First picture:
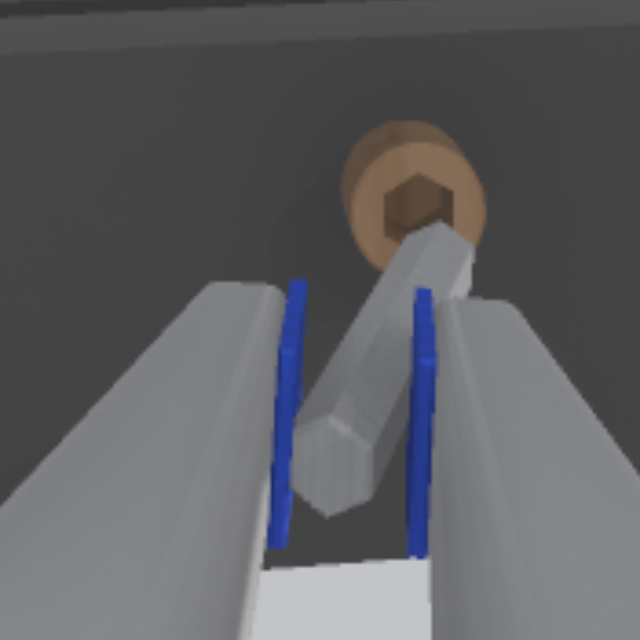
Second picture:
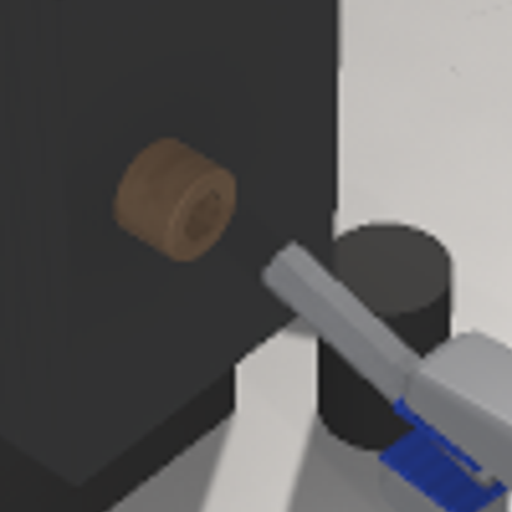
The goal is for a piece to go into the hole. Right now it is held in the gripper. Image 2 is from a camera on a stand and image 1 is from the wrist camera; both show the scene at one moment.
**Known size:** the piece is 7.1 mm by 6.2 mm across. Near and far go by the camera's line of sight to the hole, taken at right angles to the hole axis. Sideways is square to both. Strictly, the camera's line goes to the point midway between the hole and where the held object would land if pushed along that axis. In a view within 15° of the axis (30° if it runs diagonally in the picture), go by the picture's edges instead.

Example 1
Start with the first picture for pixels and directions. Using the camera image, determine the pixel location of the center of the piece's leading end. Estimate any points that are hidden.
(439, 258)
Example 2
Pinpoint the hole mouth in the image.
(419, 213)
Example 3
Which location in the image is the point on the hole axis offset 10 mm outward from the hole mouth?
(434, 245)
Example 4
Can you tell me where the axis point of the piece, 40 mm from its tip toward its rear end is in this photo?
(327, 466)
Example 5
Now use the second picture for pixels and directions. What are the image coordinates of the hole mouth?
(203, 217)
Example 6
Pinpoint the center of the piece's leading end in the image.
(277, 260)
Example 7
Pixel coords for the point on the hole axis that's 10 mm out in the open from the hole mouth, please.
(260, 252)
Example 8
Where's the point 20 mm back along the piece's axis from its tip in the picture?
(388, 364)
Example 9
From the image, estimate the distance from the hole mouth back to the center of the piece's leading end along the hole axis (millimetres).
12.7 mm
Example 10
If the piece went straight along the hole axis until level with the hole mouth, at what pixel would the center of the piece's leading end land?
(204, 216)
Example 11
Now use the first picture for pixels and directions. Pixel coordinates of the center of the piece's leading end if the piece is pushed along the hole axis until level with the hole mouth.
(419, 215)
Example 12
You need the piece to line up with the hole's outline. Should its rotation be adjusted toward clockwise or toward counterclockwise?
It should be adjusted toward counterclockwise.
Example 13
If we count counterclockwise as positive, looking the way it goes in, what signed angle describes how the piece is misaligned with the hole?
-5°
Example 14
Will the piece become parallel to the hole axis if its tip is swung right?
No
